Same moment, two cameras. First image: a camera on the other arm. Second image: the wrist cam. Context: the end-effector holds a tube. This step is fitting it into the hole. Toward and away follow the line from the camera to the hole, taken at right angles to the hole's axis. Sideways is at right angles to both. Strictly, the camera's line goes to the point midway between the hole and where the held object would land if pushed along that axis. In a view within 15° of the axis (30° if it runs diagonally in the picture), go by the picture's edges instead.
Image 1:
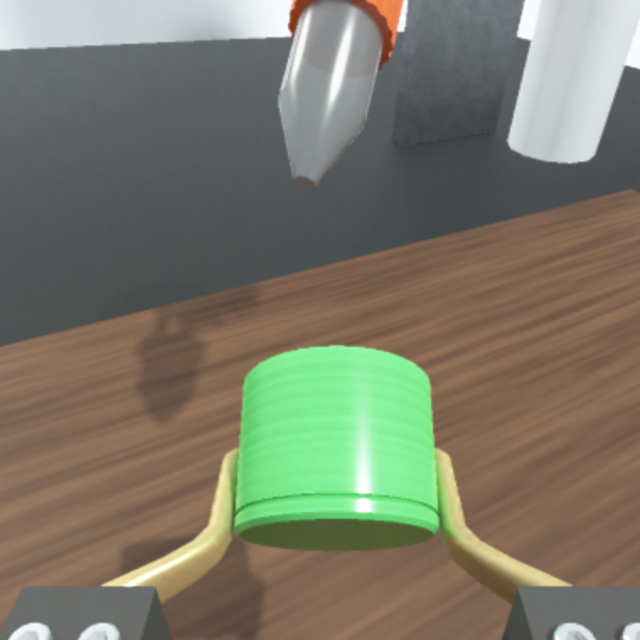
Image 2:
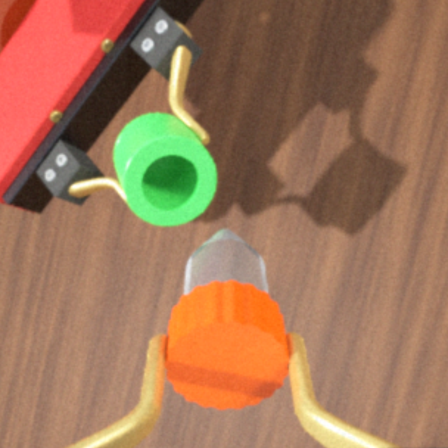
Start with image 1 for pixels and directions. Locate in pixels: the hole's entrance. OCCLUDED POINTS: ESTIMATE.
(336, 388)
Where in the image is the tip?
(304, 183)
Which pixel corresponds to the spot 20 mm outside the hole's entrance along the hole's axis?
(336, 294)
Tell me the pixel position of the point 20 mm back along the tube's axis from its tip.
(324, 103)
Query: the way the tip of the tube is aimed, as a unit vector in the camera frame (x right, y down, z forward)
[-0.21, 0.96, -0.19]
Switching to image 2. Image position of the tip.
(225, 236)
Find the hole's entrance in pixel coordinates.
(171, 183)
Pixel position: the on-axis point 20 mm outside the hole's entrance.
(184, 208)
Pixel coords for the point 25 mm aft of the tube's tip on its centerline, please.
(226, 291)
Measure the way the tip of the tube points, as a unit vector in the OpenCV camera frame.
[-0.02, -0.63, 0.78]
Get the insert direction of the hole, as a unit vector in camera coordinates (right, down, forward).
[-0.30, -0.59, 0.75]
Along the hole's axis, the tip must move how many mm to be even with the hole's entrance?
48.4 mm
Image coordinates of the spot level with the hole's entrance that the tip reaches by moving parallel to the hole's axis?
(185, 169)
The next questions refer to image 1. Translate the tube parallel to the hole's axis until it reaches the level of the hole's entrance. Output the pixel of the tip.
(298, 390)
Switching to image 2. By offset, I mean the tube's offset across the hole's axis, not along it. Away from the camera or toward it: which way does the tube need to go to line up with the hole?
away
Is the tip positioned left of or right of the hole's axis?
right
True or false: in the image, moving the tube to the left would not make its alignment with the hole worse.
True
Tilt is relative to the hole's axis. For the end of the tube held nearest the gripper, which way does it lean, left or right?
left
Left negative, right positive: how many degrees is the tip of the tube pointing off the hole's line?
15°
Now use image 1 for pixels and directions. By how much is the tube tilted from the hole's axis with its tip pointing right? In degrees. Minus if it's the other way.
-12
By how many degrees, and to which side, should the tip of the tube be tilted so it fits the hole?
12° to the right
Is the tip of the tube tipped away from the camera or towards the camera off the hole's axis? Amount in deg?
11° away
